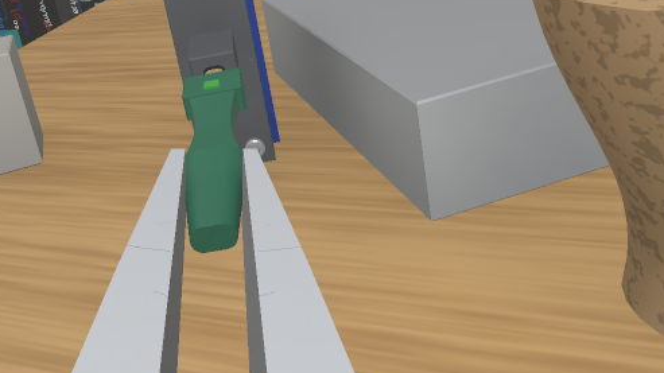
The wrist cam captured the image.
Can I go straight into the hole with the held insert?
Yes. It's lined up and straight, so guide it straight in.

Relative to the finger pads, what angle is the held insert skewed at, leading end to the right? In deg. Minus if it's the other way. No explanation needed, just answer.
0

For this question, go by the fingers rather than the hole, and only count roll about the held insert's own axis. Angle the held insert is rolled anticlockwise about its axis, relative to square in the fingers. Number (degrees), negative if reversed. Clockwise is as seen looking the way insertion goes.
12
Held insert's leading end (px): (214, 73)
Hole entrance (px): (214, 72)
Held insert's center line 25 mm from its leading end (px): (214, 110)
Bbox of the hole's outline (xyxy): [204, 66, 224, 79]
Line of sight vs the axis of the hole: 20°
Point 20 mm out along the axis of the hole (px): (214, 101)
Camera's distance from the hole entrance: 19.5 cm
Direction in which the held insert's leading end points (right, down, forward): [0.01, -0.33, 0.94]
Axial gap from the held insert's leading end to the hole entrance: 0.2 mm
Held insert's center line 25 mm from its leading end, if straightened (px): (214, 110)
